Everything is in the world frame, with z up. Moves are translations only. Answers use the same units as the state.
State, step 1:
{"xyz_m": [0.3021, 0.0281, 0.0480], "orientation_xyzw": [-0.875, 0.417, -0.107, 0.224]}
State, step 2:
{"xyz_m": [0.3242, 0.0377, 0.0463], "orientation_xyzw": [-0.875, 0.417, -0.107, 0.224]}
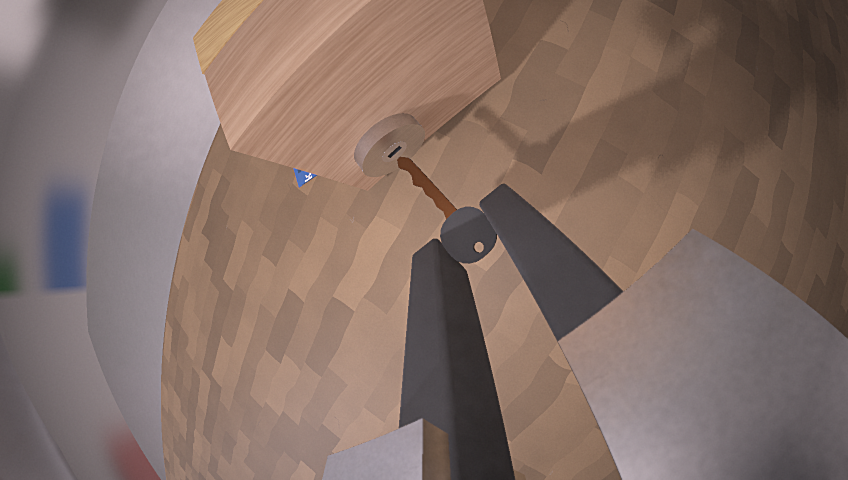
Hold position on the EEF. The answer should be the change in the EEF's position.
[0.0000, 0.0000, 0.0000]
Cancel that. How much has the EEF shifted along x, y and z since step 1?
[0.0221, 0.0096, -0.0017]
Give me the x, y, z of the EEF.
[0.3242, 0.0377, 0.0463]
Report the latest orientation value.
[-0.875, 0.417, -0.107, 0.224]
